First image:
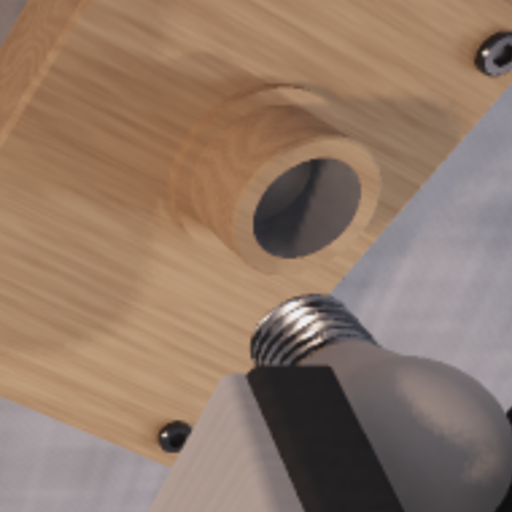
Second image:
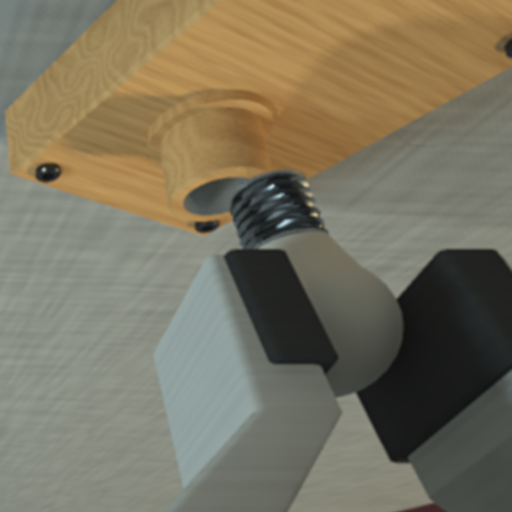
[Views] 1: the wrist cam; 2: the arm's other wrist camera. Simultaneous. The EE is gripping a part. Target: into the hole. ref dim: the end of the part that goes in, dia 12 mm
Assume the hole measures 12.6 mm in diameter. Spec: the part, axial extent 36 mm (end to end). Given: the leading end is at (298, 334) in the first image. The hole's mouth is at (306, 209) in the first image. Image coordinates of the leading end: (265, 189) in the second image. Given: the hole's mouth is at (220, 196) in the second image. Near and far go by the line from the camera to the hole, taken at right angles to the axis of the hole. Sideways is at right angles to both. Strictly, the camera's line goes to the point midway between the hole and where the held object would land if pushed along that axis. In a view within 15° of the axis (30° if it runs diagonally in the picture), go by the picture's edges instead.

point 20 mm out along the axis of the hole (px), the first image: (397, 279)
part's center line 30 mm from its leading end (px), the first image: (409, 484)
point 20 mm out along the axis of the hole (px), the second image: (239, 295)
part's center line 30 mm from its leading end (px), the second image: (325, 357)
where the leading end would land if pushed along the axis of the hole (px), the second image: (257, 152)
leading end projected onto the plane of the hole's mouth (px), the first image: (271, 308)

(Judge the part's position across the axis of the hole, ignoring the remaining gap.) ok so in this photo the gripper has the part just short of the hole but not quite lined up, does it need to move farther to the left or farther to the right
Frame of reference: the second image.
farther to the left

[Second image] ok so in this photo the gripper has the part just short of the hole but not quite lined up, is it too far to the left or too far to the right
too far to the right

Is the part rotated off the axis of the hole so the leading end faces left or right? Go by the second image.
left

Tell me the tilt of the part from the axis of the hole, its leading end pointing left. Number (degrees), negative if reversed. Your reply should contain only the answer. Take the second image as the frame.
6

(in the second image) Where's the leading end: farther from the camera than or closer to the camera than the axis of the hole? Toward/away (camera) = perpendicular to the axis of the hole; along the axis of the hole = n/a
closer

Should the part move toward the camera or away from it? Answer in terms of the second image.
away

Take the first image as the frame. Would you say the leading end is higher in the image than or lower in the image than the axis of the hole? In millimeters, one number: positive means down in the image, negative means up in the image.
10.7

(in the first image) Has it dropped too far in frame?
Yes
